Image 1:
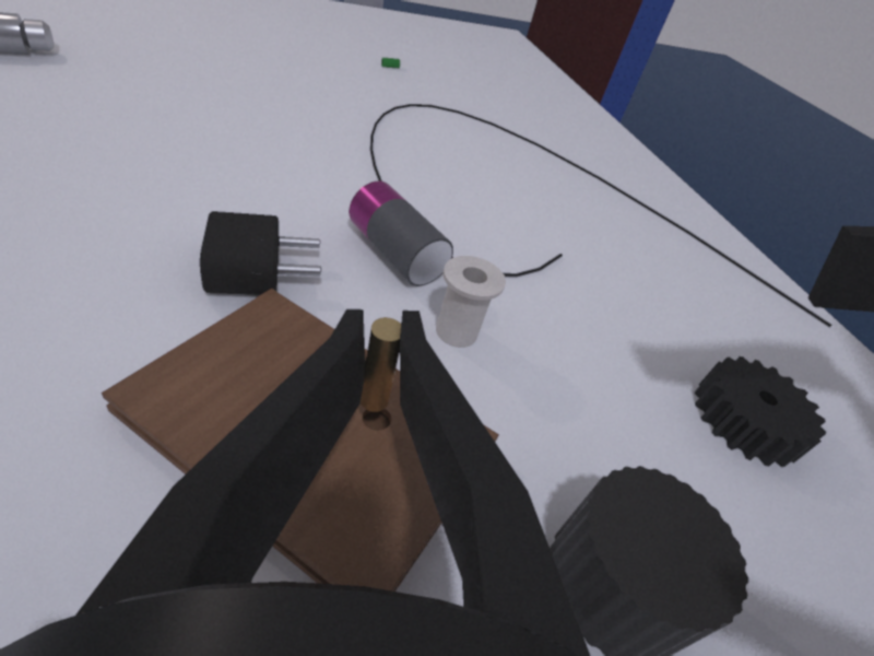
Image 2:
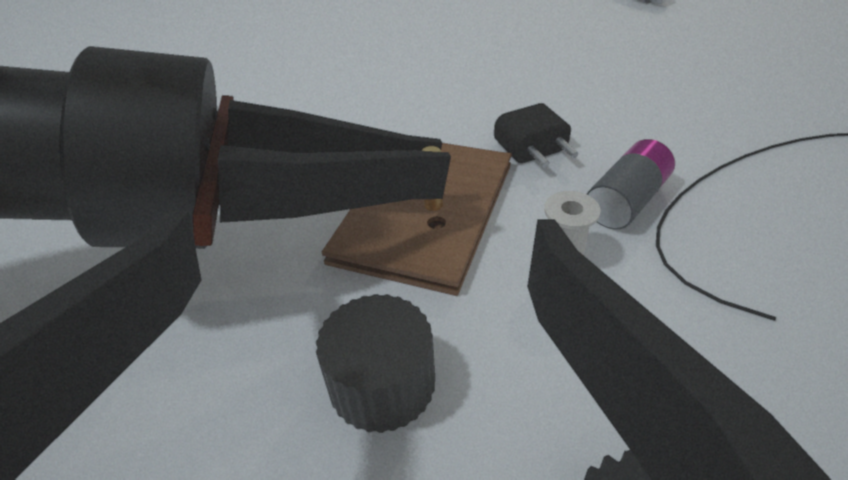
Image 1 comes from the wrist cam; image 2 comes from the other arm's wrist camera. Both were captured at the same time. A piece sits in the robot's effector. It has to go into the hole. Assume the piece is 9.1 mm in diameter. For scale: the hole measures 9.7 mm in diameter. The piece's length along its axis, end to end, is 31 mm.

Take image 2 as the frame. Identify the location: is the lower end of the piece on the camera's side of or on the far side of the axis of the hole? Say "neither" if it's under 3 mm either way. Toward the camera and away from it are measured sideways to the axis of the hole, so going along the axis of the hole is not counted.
neither
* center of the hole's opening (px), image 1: (376, 418)
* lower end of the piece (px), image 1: (374, 399)
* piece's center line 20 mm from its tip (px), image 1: (382, 357)
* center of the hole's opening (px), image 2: (436, 222)
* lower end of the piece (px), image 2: (433, 204)
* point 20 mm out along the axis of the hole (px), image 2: (435, 191)
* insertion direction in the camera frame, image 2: [0.05, 0.73, 0.68]
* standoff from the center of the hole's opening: 10.1 mm
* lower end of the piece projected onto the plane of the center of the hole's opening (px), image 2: (434, 220)
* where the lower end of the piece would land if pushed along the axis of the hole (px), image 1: (370, 418)
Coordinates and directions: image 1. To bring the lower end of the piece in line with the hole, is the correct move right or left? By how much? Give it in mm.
2.0 mm right
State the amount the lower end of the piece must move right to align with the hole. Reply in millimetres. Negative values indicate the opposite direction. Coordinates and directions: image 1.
2.0
